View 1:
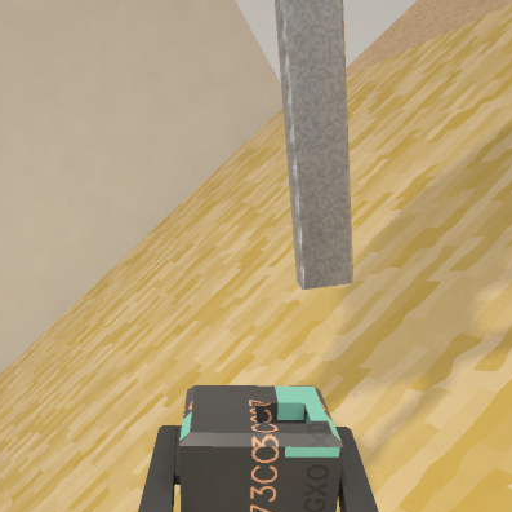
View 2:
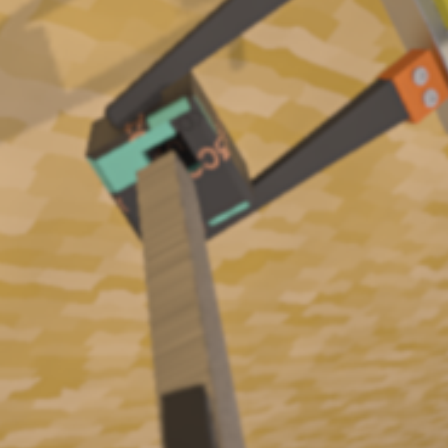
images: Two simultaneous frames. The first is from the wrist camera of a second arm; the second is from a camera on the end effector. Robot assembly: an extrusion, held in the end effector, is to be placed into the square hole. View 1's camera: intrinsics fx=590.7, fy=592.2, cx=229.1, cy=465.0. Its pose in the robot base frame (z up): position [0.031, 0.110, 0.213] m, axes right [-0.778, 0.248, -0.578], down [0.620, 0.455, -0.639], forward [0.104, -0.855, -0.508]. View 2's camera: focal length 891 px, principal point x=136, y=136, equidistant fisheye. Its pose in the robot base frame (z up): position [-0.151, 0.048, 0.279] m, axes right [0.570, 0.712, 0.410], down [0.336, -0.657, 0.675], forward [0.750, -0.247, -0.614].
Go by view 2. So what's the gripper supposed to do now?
Swing the extrusion's rear end 3° to the left and 8° nearer to the camera, pivoting on its tip. Shift the extrusion 1.7 mm to the right and 6.7 mm further from the camera. Then slide it straight in.

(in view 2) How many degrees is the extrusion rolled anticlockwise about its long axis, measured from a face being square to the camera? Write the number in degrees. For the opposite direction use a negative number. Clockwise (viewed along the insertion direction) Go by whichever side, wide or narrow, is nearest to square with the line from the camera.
23
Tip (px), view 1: x=324, y=281
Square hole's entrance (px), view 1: x=281, y=412
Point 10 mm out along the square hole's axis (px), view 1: x=284, y=369
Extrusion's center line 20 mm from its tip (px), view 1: x=317, y=170
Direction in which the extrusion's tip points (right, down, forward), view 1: [0.13, 0.88, 0.45]
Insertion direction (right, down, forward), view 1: [-0.01, 0.88, 0.47]
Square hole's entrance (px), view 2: x=171, y=160
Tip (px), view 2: x=165, y=178
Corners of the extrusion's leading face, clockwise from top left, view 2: x=134, y=172, x=173, y=151, x=195, y=184, x=157, y=204
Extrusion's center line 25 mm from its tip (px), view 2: x=174, y=239
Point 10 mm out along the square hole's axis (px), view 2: x=172, y=174
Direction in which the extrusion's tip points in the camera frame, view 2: [-0.04, -0.45, 0.89]
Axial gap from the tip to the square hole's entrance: 28.9 mm
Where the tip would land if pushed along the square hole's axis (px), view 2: x=164, y=135
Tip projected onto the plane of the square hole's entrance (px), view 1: x=312, y=415

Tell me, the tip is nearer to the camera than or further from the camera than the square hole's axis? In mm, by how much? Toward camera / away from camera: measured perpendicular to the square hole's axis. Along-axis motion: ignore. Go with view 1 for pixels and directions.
Nearer, 0.7 mm
